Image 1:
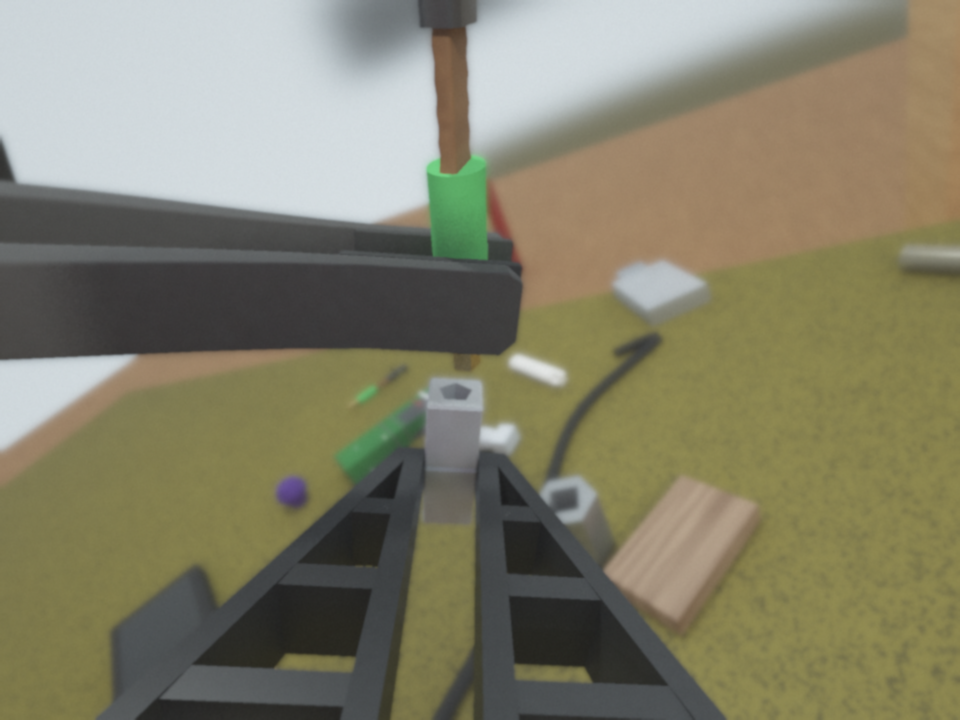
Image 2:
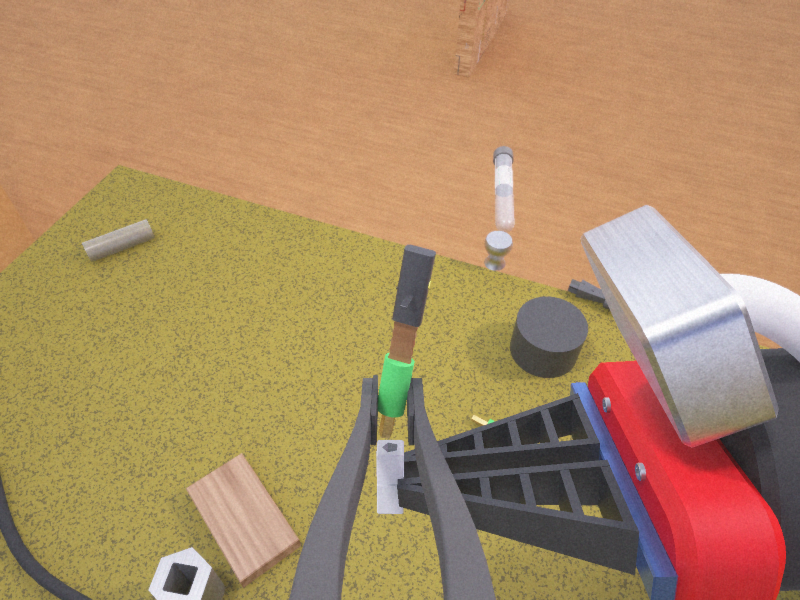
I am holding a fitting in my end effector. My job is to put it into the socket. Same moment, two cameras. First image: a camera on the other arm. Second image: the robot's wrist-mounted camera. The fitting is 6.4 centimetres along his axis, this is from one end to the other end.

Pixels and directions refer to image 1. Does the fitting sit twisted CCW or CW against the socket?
It sits twisted 15° CW.
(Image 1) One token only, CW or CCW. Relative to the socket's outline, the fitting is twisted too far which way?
CW
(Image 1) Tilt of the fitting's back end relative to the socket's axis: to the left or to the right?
Left
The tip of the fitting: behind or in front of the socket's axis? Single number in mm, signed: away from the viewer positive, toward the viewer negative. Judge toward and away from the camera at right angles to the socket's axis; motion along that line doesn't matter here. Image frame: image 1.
1.6
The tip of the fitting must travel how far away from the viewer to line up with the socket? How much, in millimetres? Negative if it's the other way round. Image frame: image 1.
-1.6
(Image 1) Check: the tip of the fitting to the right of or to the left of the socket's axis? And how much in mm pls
1.2 mm right
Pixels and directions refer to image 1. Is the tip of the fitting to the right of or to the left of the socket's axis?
Right
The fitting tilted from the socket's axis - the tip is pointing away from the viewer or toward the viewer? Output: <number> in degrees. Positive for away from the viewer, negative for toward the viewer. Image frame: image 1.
9
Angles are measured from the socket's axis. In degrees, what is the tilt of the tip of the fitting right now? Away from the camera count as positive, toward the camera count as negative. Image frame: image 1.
+9°
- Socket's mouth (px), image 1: (455, 391)
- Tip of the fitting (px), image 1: (465, 364)
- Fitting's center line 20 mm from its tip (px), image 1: (459, 239)
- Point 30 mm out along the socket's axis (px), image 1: (469, 184)
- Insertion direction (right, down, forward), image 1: [-0.08, 0.88, 0.47]
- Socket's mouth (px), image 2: (390, 447)
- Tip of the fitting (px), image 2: (385, 434)
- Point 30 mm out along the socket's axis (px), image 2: (390, 364)
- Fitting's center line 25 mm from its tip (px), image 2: (397, 370)
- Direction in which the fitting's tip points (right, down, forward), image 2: [-0.15, 0.86, 0.49]
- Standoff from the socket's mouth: 3.9 mm
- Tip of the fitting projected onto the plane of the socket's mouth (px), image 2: (385, 444)
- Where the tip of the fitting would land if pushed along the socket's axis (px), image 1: (464, 386)
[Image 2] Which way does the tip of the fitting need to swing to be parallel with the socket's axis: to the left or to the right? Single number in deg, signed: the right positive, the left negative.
8
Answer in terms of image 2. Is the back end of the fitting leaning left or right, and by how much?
Right, 8°
